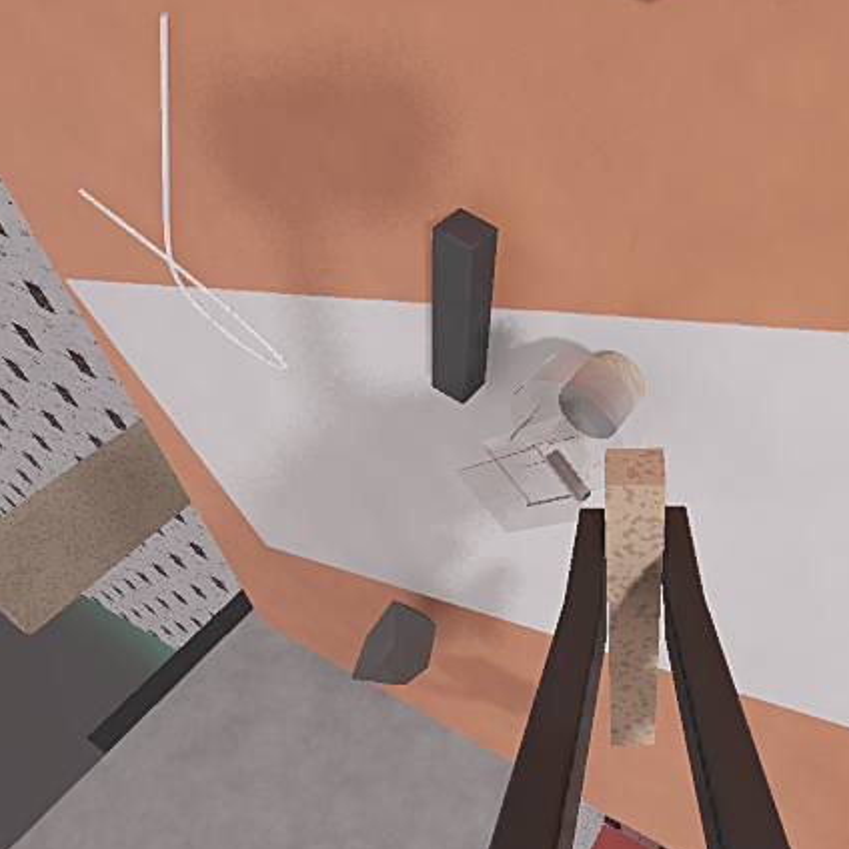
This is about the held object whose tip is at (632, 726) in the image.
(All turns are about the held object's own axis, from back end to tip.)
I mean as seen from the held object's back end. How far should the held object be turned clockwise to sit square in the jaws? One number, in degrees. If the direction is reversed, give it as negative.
0
